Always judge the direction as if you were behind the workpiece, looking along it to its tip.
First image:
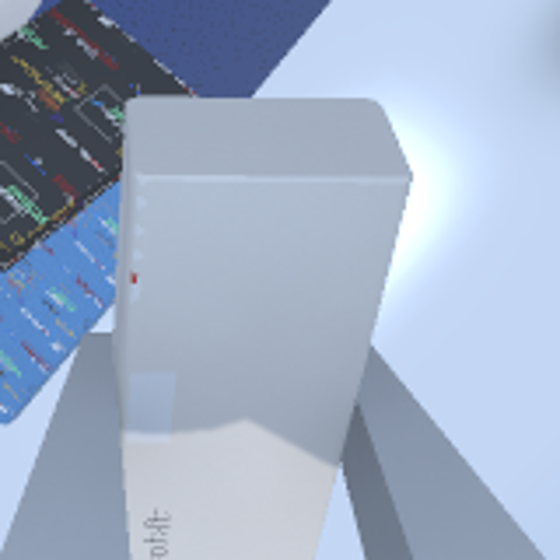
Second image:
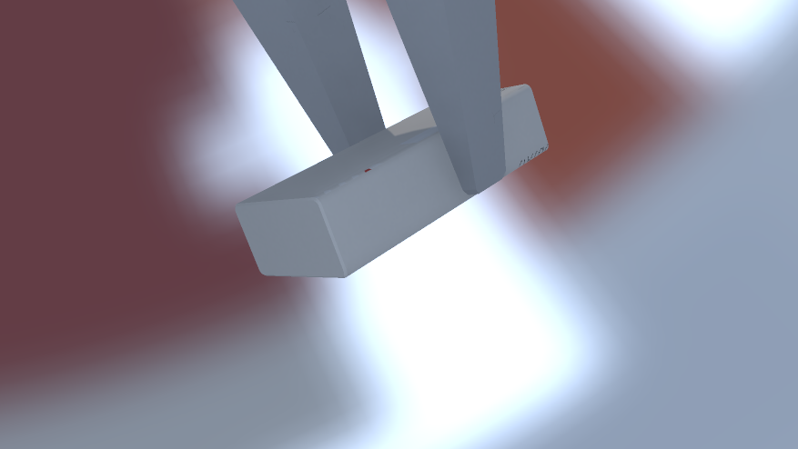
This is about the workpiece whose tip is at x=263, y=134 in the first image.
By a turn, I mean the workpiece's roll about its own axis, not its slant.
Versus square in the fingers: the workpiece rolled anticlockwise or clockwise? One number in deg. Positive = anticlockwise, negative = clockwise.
1.0
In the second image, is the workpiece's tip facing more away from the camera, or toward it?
toward
